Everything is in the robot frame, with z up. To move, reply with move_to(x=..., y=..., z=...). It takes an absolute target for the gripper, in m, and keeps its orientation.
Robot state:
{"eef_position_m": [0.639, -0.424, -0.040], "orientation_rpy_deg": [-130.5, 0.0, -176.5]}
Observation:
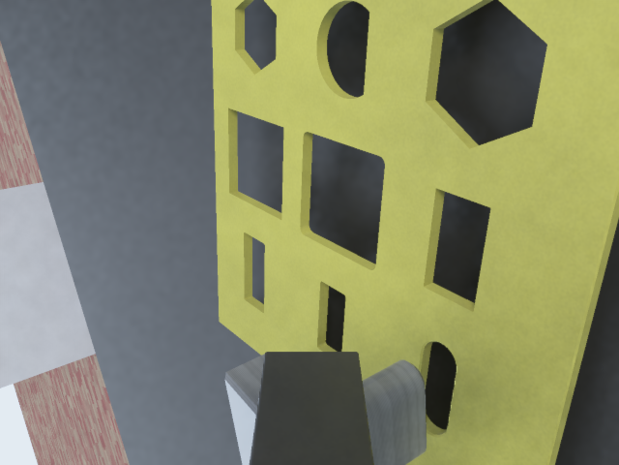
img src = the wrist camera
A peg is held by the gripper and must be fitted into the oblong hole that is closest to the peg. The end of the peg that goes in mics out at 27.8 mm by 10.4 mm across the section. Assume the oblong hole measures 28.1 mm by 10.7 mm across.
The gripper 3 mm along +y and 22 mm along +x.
move_to(x=0.661, y=-0.421, z=-0.040)
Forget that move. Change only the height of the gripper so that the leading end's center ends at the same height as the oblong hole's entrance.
move_to(x=0.639, y=-0.424, z=-0.049)
